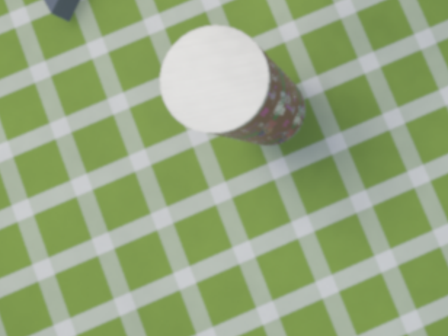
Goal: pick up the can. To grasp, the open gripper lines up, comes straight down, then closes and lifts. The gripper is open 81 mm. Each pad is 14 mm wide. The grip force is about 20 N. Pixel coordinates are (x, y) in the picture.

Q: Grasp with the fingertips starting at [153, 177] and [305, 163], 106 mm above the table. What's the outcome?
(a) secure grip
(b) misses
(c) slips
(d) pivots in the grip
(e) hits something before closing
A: b
